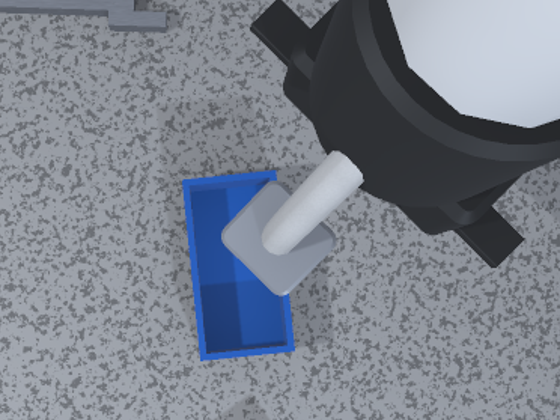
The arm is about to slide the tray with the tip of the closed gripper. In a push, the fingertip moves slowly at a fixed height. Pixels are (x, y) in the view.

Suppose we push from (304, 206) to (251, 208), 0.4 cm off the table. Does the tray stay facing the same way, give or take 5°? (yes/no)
no
